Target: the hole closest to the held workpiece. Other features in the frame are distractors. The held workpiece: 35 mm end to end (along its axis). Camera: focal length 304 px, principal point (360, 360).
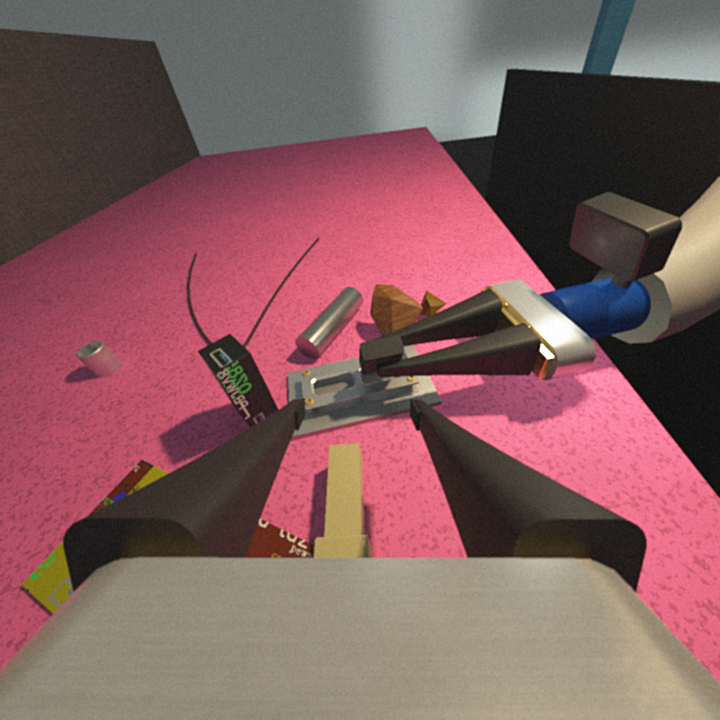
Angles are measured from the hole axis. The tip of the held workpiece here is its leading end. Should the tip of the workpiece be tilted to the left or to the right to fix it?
The tip should be tilted to the right.
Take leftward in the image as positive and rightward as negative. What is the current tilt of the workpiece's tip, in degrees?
5.9°
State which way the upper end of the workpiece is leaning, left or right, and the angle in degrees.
Right, 5.9 degrees
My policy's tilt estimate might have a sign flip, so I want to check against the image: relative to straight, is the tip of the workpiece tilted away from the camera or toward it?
The tip is tilted away from the camera.
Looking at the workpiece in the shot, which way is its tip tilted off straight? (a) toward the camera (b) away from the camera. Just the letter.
b
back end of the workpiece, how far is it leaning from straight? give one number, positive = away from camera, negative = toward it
-23.8°
